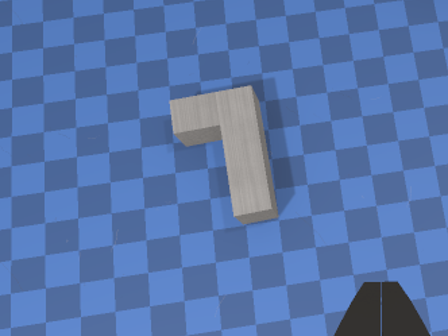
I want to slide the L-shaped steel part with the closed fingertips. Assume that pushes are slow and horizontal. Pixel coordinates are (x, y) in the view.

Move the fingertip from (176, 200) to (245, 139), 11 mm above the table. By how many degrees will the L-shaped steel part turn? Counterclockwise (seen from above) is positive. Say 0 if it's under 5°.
20
